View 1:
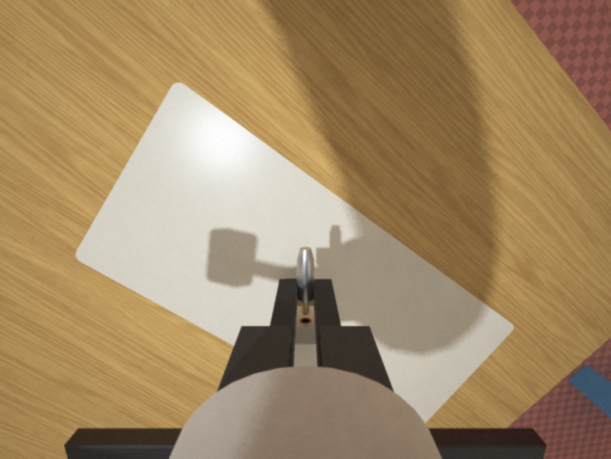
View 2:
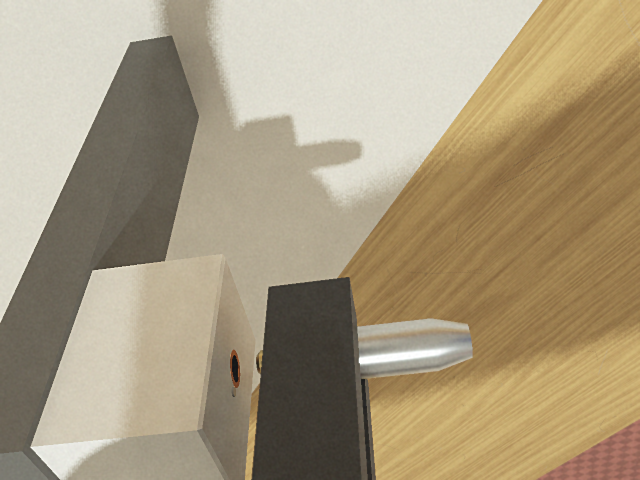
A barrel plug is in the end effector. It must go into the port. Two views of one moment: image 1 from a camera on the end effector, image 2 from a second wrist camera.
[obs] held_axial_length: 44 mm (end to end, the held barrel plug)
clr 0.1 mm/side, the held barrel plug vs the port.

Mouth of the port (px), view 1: [305, 320]
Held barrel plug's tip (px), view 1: [305, 313]
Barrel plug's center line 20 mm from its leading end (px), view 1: [305, 284]
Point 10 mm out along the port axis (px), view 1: [305, 306]
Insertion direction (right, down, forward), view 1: [0.00, 0.97, 0.25]
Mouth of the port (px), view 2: [235, 368]
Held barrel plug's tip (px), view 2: [258, 363]
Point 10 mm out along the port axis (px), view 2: [282, 363]
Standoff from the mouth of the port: 4.9 mm
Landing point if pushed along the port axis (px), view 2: [235, 366]
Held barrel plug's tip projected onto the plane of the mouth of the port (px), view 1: [305, 320]
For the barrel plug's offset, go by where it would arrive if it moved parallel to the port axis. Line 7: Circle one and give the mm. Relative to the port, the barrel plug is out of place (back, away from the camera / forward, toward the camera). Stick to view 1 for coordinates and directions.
Back, away from the camera, 0.6 mm
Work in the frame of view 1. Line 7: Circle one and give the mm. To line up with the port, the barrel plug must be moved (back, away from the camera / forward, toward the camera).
Forward, toward the camera, 0.6 mm
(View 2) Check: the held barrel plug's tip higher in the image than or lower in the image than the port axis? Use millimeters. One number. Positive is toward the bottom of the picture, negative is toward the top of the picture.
-0.5
